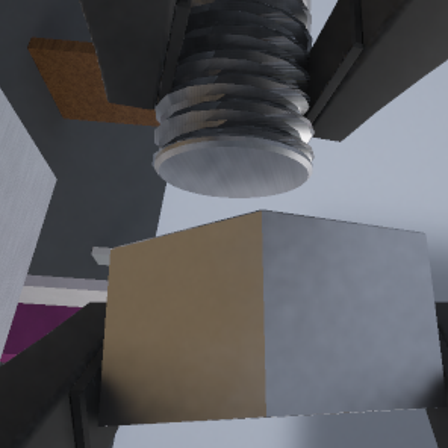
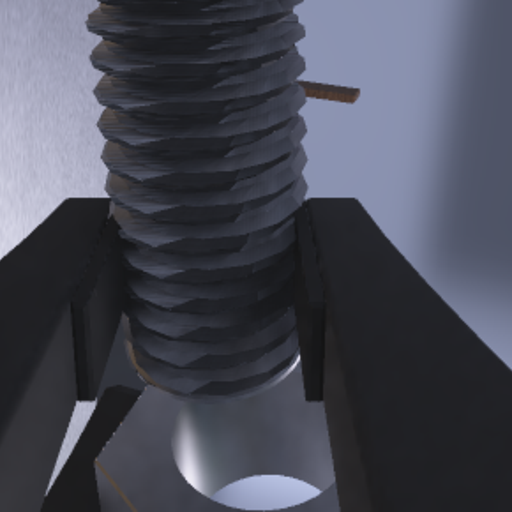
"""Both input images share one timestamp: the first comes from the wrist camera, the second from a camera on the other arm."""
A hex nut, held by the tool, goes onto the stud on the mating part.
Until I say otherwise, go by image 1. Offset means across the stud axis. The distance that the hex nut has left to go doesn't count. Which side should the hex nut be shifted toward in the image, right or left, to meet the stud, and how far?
Left, 5.9 mm
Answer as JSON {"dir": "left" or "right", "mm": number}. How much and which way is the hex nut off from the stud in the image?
{"dir": "right", "mm": 5.9}
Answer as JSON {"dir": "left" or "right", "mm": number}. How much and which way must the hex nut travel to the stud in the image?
{"dir": "left", "mm": 5.9}
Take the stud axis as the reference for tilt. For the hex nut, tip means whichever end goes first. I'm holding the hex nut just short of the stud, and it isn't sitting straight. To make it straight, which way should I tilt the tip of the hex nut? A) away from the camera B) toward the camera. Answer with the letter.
B
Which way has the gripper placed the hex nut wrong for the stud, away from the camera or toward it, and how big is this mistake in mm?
Toward the camera, 1.0 mm.
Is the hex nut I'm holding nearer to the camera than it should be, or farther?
It's nearer than it should be.
